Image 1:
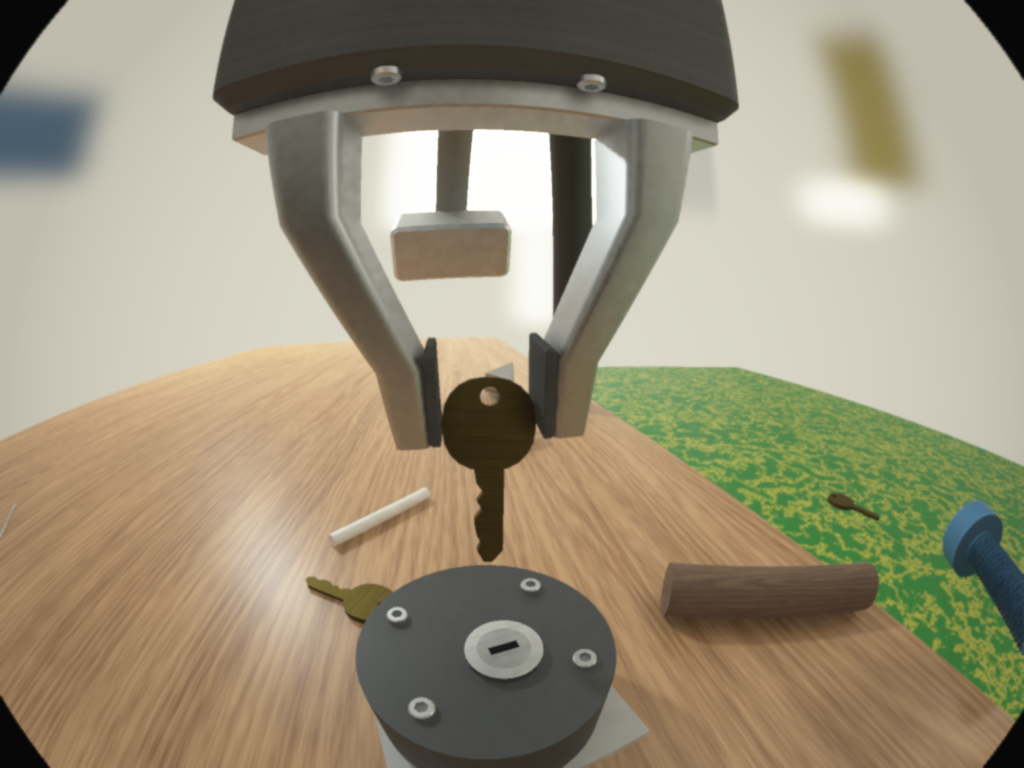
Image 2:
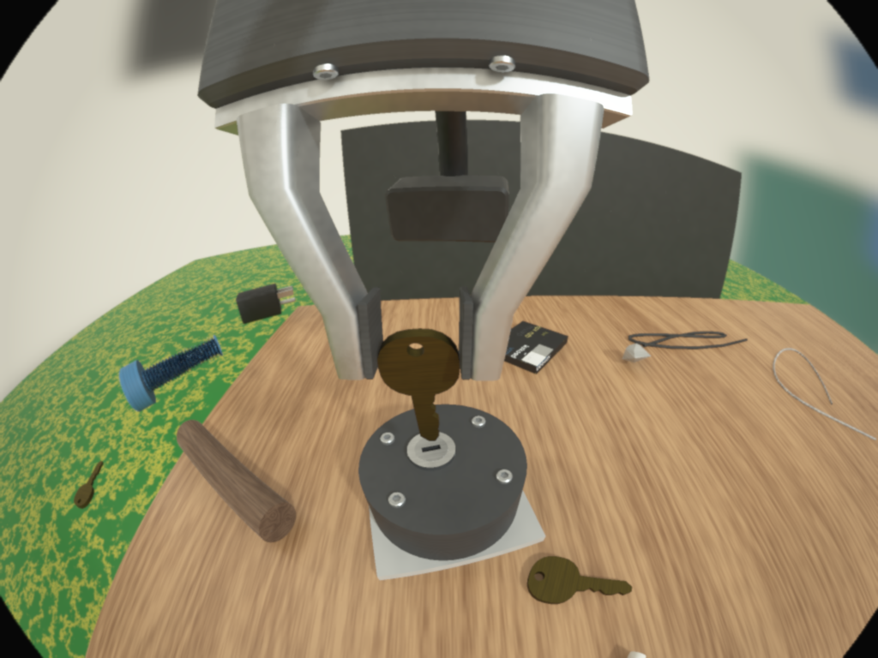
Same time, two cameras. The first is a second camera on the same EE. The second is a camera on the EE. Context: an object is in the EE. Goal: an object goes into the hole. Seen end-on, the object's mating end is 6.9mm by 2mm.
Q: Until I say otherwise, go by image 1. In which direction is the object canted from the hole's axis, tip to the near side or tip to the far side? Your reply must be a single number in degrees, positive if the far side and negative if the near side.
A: -9
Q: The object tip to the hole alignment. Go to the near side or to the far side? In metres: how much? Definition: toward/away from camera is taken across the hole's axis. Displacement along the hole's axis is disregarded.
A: near side, 0.012 m
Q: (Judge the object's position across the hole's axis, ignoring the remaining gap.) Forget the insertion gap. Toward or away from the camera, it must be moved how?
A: Toward the camera
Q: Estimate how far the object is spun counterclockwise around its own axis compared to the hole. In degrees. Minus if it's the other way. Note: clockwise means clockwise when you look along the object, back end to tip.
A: -13
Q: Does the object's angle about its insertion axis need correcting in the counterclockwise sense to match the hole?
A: Yes.
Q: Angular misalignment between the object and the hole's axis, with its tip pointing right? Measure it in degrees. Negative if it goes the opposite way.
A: -1
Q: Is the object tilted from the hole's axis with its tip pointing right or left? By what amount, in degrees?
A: left, 1 deg
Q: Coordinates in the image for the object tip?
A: [487, 559]
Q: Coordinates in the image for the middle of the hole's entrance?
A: [503, 647]
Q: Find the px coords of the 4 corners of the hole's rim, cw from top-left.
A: [487, 648], [516, 640], [520, 646], [491, 655]
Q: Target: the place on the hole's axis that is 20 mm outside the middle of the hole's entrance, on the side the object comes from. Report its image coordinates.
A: [503, 590]
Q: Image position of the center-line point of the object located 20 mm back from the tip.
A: [488, 480]
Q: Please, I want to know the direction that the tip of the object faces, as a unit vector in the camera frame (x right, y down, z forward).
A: [-0.03, 1.00, 0.07]
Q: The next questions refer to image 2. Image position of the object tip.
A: [432, 438]
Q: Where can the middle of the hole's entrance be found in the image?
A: [431, 448]
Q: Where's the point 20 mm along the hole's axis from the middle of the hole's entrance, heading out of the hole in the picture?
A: [427, 410]
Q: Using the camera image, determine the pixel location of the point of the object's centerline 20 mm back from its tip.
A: [424, 397]
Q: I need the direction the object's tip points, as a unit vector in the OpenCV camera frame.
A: [0.08, 0.78, 0.62]
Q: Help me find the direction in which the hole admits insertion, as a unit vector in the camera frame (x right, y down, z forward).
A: [0.04, 0.87, 0.49]
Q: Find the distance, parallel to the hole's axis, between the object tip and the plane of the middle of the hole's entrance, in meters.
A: 0.019 m
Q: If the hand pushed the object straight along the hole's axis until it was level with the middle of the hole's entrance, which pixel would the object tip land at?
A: [435, 473]
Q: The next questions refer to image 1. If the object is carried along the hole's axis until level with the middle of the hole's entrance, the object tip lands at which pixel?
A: [489, 613]
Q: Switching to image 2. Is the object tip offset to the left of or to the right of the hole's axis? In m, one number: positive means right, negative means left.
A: 0.001
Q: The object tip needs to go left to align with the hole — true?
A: yes
